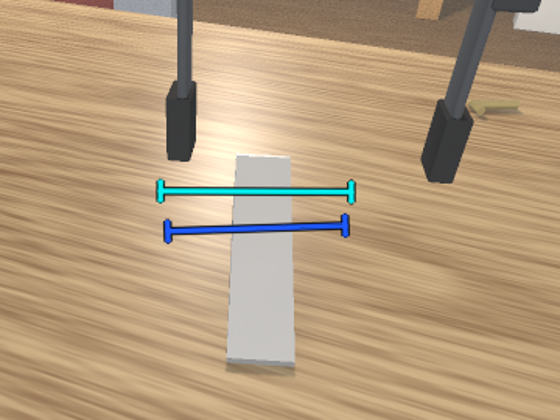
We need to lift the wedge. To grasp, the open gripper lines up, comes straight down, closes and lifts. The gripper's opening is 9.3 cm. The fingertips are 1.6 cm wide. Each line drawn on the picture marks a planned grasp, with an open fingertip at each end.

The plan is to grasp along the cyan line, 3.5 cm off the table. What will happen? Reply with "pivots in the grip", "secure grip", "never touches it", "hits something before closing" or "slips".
never touches it
